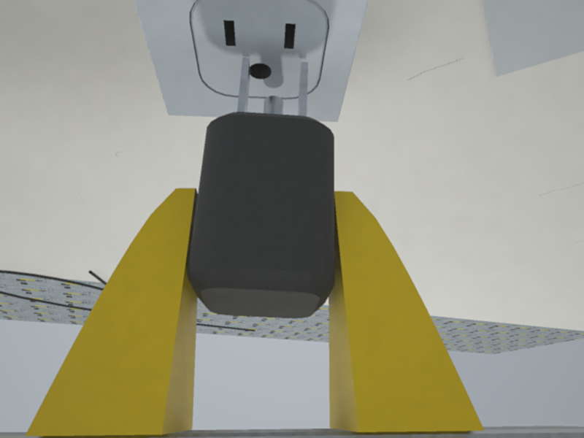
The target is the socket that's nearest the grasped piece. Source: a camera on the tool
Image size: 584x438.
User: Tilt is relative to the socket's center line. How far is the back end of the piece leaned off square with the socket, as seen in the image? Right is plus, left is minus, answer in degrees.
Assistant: -2°

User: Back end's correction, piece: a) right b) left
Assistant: a

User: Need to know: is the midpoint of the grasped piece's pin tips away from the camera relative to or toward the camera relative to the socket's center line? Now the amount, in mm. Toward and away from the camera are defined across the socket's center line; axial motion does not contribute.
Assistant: 6 mm away

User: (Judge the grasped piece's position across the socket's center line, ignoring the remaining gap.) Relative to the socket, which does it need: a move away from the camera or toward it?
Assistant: toward

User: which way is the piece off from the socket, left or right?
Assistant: right

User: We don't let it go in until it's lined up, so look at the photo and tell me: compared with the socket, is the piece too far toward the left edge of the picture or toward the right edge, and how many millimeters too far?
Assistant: Toward the right edge, 4 mm

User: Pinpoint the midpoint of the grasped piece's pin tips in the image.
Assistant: (274, 84)

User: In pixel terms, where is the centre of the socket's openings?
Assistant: (259, 52)

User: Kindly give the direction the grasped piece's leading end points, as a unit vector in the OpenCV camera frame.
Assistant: [0.04, -0.91, 0.40]

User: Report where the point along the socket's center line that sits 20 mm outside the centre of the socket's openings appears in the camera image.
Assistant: (256, 127)

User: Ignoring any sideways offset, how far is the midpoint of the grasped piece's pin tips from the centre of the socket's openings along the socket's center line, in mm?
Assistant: 3 mm

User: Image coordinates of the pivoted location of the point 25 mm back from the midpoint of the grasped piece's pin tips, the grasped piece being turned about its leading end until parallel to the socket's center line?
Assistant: (272, 178)

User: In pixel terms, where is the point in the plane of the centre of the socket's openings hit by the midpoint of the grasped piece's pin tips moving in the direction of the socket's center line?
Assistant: (274, 73)
